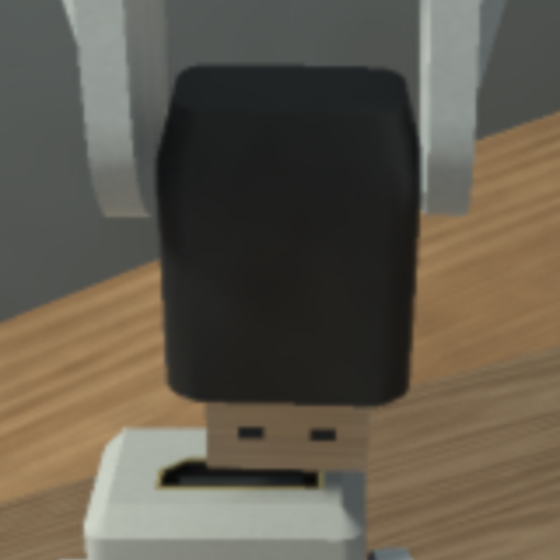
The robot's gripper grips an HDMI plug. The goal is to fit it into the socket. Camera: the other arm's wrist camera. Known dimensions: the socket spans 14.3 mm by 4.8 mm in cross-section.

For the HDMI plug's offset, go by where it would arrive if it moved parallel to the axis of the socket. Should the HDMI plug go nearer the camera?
No
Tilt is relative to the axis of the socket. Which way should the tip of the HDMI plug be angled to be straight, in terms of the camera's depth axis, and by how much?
Toward the camera, 9°
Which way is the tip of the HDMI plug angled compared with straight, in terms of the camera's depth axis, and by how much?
Away from the camera, 9°
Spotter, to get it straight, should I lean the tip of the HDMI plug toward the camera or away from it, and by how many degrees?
Toward the camera, 9°
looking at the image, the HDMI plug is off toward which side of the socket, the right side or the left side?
the right side
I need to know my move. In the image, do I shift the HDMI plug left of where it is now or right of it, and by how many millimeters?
Left of it, 4.3 mm
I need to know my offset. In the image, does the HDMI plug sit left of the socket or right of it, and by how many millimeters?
Right of it, 4.3 mm
